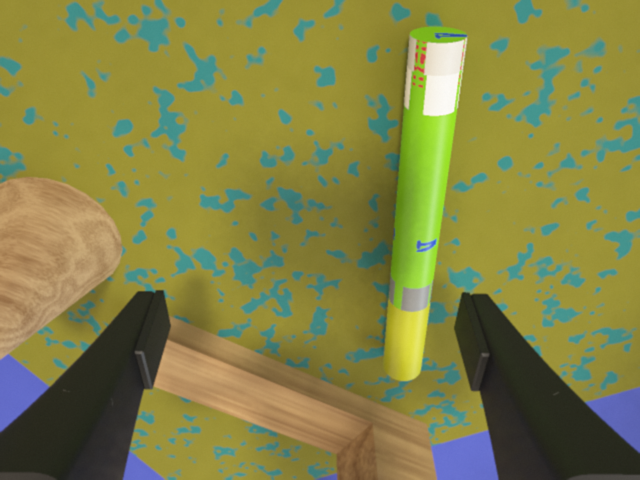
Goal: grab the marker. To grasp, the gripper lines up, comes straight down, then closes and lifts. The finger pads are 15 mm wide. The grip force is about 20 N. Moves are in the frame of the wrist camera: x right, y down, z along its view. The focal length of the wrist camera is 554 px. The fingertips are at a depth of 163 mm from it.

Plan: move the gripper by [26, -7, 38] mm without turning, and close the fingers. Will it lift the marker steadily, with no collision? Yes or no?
No

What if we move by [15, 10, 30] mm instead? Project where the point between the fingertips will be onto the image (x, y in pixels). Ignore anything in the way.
[357, 326]

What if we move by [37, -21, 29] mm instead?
[422, 237]

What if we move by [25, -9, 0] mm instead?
[398, 277]

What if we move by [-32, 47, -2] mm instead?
[201, 470]
